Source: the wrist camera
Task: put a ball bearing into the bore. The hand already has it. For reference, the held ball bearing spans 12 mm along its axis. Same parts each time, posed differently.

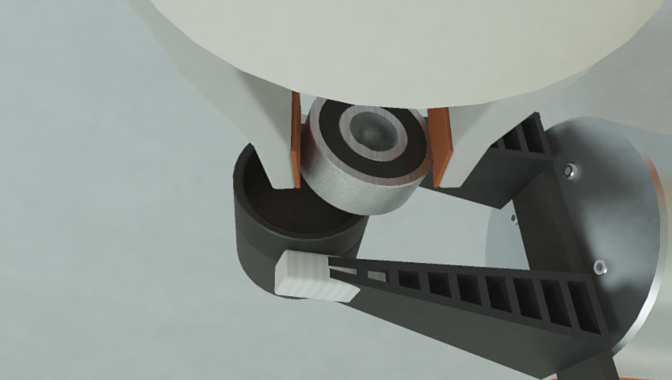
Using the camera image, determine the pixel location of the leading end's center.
(357, 161)
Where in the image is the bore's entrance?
(305, 177)
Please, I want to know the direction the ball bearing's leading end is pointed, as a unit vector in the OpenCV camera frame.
[-0.29, 0.55, 0.78]

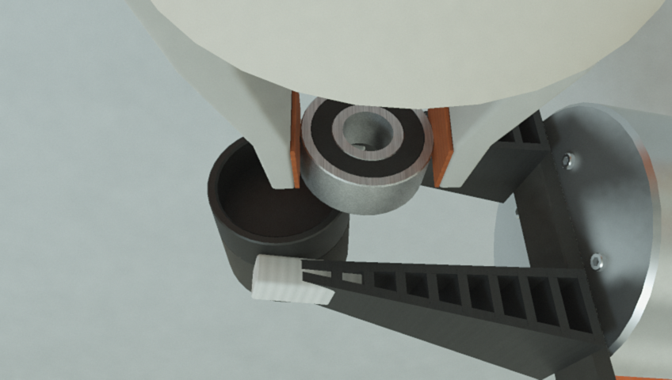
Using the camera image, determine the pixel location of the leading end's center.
(361, 161)
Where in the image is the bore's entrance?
(279, 181)
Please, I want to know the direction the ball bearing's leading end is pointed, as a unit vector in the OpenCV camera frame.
[-0.09, 0.56, 0.82]

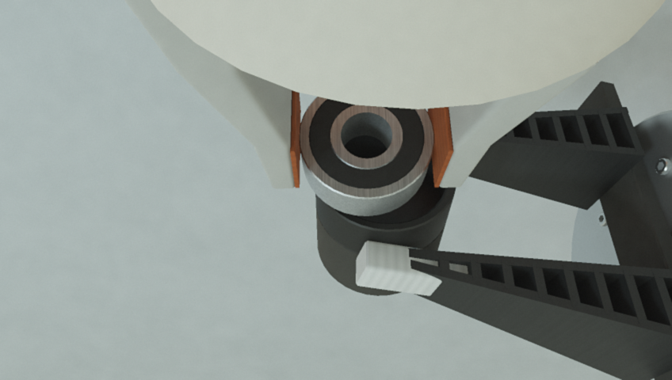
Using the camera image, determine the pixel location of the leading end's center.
(364, 156)
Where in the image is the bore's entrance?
(385, 170)
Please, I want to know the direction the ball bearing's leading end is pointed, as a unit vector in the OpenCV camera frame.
[0.02, 0.36, 0.93]

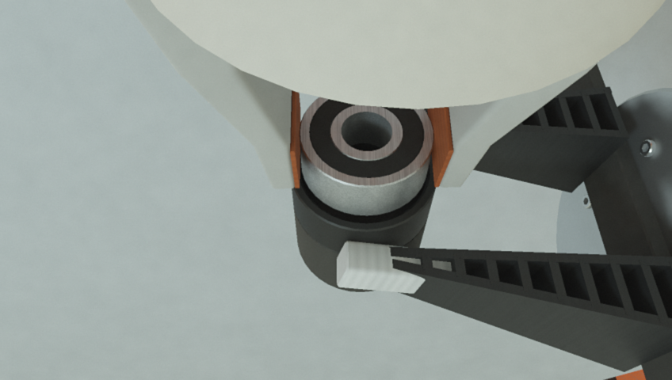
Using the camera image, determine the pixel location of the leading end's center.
(364, 161)
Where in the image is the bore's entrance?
(363, 166)
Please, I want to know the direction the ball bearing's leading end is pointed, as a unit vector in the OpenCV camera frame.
[-0.01, 0.56, 0.83]

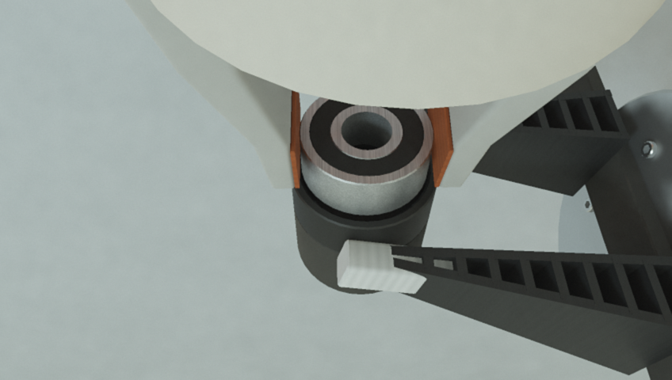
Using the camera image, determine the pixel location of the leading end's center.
(364, 162)
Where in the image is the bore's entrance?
(364, 165)
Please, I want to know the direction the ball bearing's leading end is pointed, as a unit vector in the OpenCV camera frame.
[0.00, 0.58, 0.81]

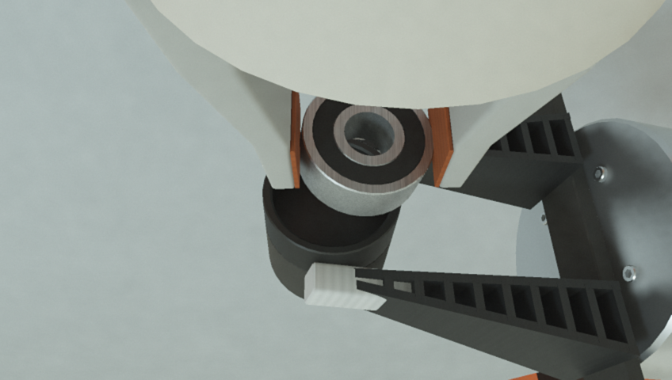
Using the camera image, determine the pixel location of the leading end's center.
(359, 158)
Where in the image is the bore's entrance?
(332, 190)
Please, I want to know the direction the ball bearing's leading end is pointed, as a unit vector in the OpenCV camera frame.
[-0.15, 0.44, 0.88]

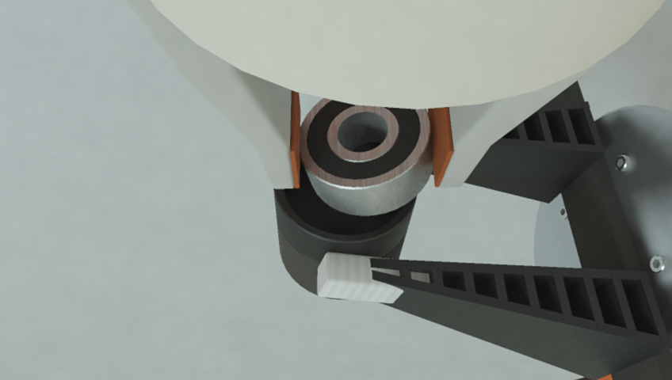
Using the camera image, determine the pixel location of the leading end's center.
(370, 161)
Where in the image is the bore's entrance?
(346, 178)
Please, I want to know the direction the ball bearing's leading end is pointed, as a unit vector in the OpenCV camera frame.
[0.20, 0.53, 0.82]
